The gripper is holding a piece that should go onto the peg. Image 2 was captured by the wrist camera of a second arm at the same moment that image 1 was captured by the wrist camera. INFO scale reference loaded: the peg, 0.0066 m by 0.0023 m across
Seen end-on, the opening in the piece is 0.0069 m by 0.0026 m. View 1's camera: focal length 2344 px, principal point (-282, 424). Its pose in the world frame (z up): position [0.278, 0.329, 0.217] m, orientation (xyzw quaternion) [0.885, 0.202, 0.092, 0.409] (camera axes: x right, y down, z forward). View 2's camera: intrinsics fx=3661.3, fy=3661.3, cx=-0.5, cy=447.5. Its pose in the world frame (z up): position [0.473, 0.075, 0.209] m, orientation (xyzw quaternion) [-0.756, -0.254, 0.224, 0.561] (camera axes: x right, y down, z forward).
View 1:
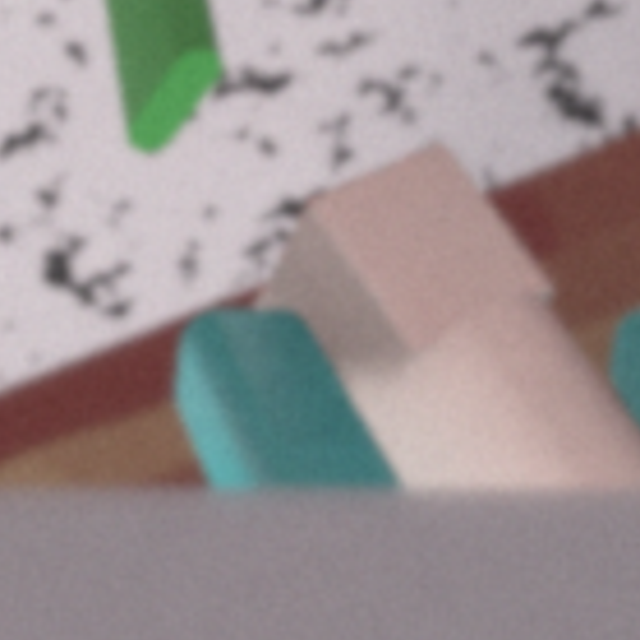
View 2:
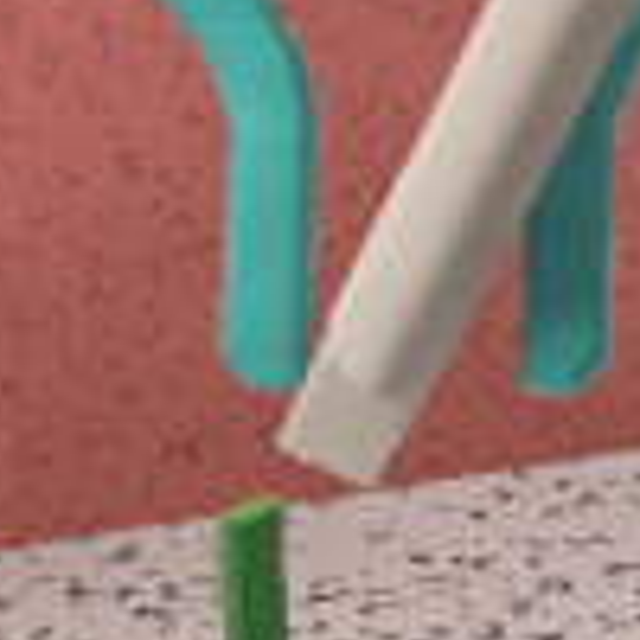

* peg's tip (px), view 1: (174, 102)
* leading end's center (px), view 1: (337, 236)
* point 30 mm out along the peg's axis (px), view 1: (272, 636)
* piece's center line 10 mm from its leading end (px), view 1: (464, 416)
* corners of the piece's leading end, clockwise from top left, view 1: (306, 196), (446, 135), (364, 272), (236, 330)
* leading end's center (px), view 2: (341, 429)
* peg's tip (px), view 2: (251, 509)
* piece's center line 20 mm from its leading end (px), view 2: (461, 196)
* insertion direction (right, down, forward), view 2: [0.05, 0.96, 0.27]
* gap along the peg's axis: 6.5 mm
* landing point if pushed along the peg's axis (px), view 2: (344, 520)
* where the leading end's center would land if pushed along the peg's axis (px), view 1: (313, 138)
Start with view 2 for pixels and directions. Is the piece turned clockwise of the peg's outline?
No.
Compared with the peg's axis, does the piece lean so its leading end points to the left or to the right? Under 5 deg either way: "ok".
left
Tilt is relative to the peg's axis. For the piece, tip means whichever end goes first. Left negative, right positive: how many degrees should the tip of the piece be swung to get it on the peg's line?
24°
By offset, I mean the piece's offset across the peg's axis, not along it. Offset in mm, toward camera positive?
3.4 mm
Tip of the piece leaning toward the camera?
No
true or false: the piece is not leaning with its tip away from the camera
false
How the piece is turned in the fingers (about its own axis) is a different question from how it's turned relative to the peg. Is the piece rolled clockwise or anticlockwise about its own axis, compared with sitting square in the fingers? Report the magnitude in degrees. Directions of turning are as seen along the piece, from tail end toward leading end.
4 deg clockwise
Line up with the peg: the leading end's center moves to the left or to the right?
left
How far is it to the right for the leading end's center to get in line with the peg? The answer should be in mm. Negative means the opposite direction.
-6.4
